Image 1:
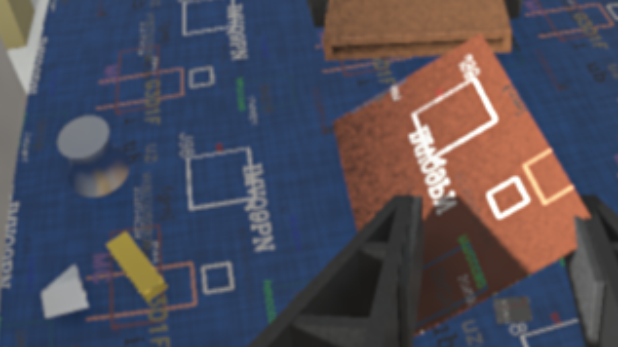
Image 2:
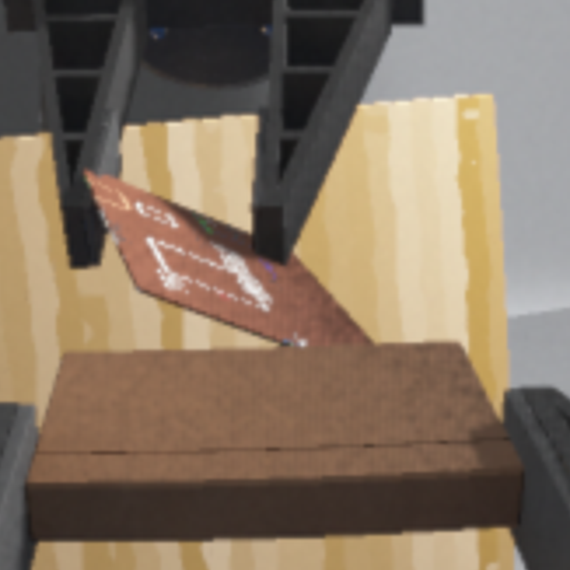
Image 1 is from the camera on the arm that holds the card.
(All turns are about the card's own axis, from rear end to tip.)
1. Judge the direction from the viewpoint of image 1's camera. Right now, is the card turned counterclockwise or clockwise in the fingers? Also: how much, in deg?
26.7° counterclockwise

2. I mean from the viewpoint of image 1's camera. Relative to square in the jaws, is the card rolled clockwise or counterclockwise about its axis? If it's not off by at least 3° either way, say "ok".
counterclockwise

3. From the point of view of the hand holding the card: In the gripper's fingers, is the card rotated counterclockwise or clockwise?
counterclockwise

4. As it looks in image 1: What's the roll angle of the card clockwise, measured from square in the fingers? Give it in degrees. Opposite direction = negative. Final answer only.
-26.7
